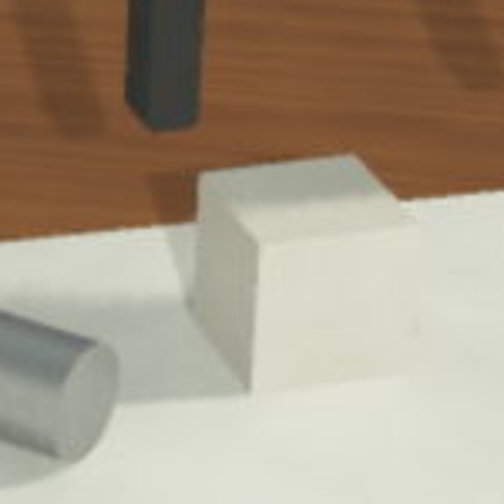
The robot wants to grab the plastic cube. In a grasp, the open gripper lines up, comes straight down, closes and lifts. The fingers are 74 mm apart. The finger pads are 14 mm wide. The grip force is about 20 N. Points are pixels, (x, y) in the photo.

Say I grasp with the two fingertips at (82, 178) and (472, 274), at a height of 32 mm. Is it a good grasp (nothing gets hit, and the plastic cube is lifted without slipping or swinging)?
No
